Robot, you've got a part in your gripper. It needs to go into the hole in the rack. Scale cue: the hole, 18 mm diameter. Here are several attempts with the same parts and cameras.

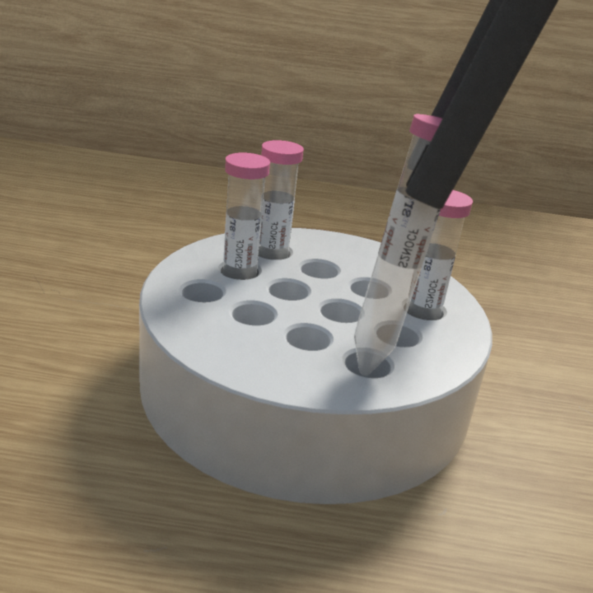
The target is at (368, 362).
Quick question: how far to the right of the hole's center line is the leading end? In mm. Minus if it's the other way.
-0.7
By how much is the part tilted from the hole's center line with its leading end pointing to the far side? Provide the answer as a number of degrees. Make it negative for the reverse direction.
-6
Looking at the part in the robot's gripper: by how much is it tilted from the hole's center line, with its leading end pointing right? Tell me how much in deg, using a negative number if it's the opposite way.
-6
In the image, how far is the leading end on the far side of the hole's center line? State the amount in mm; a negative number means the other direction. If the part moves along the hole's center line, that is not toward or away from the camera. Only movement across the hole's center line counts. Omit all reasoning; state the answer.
-7.9
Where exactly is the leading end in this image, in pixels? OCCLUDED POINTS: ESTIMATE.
(364, 372)
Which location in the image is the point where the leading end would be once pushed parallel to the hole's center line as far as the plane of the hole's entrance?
(364, 373)
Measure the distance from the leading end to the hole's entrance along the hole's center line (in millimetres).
0.4

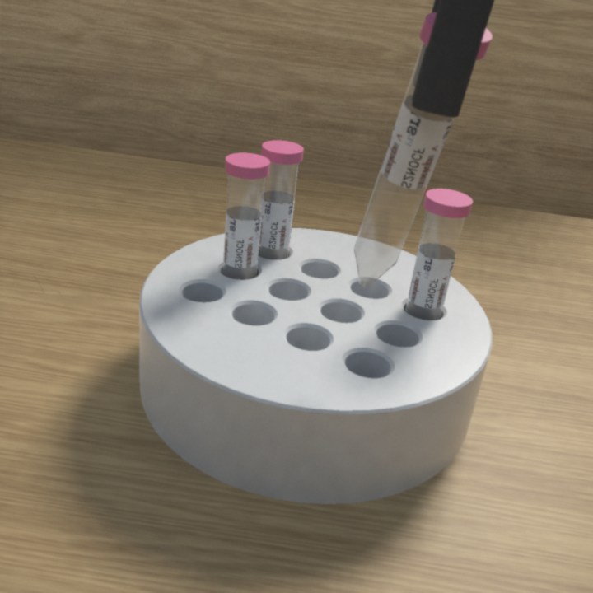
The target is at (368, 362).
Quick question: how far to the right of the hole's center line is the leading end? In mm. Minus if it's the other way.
-6.5
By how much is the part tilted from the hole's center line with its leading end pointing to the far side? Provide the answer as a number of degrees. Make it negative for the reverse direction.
+11
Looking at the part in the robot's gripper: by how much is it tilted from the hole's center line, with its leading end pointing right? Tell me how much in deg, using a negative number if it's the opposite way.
-8
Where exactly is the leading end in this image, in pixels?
(364, 283)
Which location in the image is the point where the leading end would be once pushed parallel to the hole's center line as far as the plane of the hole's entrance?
(351, 359)
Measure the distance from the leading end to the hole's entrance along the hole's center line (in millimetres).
33.5

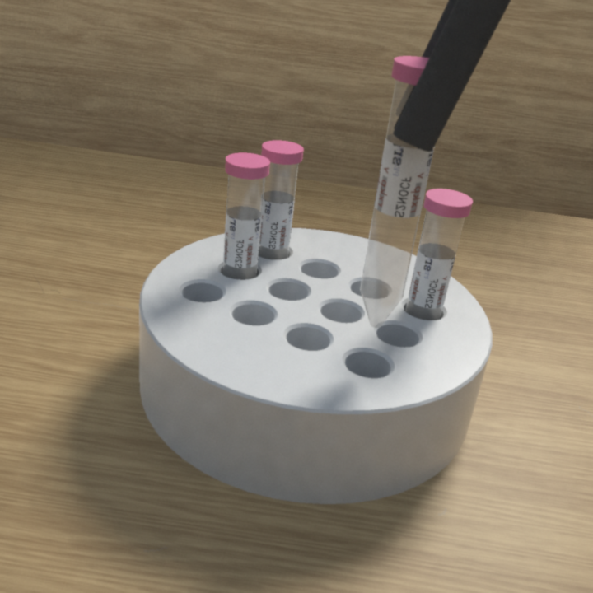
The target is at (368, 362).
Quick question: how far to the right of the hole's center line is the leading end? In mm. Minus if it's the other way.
0.0
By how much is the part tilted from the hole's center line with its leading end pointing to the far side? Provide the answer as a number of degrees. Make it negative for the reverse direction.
0
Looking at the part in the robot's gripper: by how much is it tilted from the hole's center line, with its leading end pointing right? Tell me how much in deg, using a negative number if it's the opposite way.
0
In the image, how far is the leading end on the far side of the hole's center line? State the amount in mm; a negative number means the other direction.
0.0
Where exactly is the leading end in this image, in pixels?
(375, 324)
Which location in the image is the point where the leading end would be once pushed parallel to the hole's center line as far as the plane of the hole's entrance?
(368, 362)
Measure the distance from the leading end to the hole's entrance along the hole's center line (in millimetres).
17.1

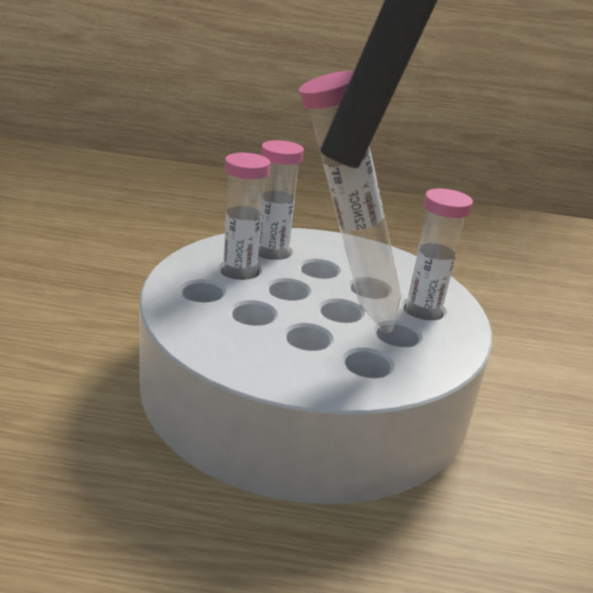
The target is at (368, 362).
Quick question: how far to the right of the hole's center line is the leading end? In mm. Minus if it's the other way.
+4.8
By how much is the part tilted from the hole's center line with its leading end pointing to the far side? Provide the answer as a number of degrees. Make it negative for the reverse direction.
+6
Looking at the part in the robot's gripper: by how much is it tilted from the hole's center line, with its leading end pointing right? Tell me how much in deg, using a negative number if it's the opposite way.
+20
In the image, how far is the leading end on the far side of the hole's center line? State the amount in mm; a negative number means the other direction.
+1.8
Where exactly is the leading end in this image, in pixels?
(387, 329)
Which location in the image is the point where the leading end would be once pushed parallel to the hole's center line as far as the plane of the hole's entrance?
(381, 362)
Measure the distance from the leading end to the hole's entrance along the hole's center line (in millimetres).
15.0

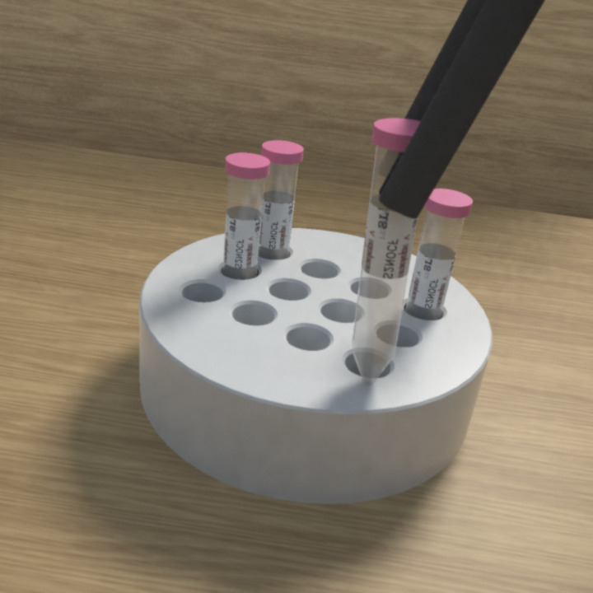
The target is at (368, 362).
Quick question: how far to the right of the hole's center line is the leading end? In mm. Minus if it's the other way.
+1.4
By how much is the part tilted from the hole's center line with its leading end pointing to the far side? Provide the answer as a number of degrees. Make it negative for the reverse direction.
0
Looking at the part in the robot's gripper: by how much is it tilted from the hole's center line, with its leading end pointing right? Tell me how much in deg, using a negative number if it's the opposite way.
+2
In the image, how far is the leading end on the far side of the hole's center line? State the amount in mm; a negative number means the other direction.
-12.7
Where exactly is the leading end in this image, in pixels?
(368, 381)
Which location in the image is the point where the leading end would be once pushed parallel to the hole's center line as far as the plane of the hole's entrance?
(368, 382)
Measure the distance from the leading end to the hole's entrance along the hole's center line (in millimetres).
0.2

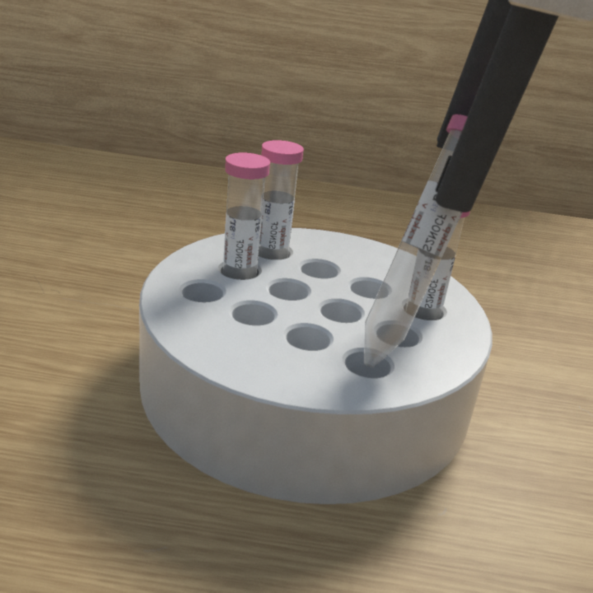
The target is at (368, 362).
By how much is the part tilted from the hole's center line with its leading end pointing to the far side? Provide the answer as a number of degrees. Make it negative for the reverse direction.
-25
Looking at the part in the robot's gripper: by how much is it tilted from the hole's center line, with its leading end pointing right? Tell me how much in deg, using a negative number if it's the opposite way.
-13
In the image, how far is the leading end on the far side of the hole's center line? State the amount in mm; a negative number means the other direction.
-7.9
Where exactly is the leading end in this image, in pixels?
(368, 365)
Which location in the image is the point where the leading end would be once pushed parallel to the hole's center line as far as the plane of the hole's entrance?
(367, 374)
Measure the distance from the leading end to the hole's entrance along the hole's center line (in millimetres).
4.1

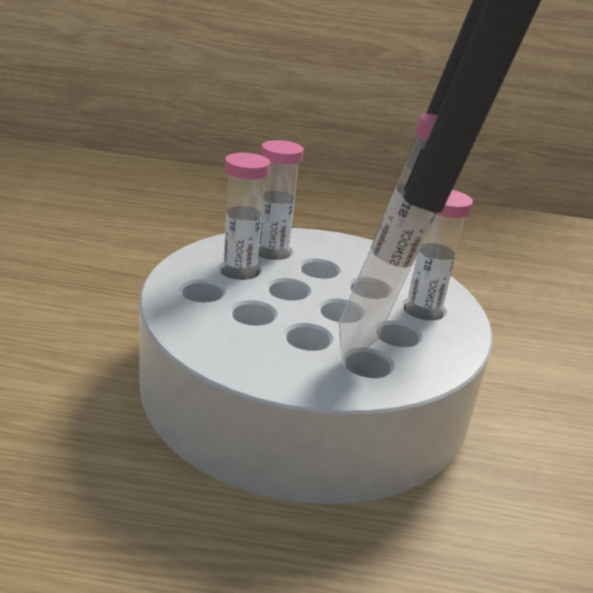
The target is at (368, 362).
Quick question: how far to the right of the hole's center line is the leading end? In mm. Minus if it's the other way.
-8.7
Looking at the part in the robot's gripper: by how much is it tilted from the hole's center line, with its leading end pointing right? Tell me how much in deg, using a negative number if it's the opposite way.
-12
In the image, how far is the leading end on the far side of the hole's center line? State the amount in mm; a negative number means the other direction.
-2.9
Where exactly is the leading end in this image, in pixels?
(345, 359)
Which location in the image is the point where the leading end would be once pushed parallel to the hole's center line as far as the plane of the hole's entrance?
(345, 362)
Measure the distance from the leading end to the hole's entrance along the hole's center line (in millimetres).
1.6

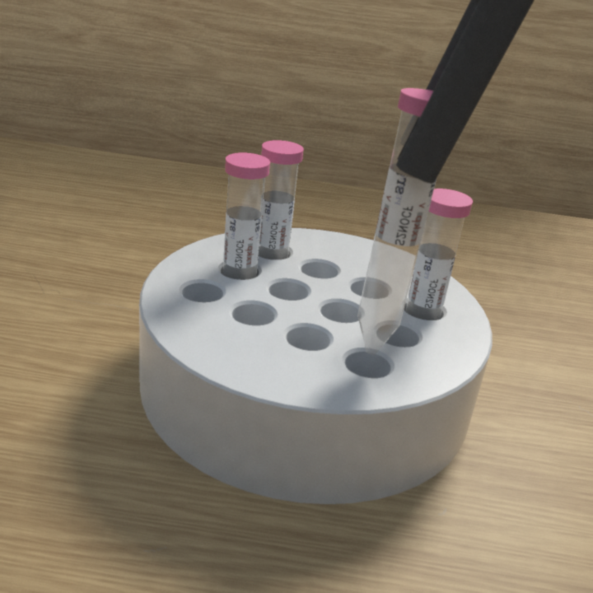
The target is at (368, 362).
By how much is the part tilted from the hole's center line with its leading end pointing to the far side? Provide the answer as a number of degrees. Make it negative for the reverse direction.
-3
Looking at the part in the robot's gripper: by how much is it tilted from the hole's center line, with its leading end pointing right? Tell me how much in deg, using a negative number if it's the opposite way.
-2
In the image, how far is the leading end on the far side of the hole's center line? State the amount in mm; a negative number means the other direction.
-4.1
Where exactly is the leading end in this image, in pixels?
(371, 351)
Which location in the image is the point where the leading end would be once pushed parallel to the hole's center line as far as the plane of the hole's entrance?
(368, 368)
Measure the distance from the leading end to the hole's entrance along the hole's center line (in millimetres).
7.8
